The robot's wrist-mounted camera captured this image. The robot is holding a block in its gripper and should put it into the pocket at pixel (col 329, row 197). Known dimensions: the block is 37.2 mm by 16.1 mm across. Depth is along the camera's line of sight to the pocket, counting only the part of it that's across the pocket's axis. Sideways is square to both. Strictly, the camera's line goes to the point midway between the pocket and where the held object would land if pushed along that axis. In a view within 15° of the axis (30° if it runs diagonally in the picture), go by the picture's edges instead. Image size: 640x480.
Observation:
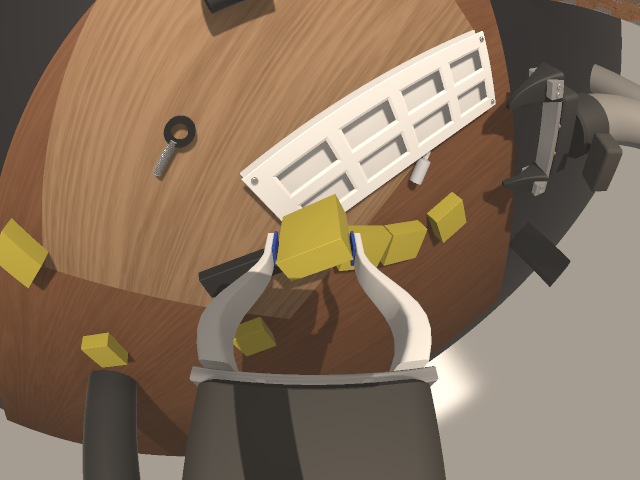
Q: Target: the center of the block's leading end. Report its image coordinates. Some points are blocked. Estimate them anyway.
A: (314, 214)

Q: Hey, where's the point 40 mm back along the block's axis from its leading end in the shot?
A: (314, 258)

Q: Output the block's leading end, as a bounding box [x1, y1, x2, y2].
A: [282, 193, 345, 233]

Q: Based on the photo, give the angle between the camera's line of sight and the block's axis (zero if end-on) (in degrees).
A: 34 degrees

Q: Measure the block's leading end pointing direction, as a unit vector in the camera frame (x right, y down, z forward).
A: [0.00, -0.65, 0.76]

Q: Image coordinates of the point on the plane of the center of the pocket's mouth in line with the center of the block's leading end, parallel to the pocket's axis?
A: (306, 203)

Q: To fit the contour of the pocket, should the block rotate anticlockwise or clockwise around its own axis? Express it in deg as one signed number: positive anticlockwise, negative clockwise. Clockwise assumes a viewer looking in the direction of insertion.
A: +4

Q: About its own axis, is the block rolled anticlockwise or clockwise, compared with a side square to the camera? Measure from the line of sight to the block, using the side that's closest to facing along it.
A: Anticlockwise

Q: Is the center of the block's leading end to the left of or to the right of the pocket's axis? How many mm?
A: Left, 14.8 mm

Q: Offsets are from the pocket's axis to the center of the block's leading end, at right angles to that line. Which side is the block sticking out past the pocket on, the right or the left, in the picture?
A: left

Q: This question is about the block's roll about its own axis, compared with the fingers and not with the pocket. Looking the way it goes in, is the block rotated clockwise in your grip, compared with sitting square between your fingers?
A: No

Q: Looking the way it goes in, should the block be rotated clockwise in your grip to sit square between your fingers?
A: Yes

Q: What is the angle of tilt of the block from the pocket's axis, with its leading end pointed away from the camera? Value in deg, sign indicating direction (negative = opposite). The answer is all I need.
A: +11

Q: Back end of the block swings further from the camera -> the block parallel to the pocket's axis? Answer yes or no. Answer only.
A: Yes
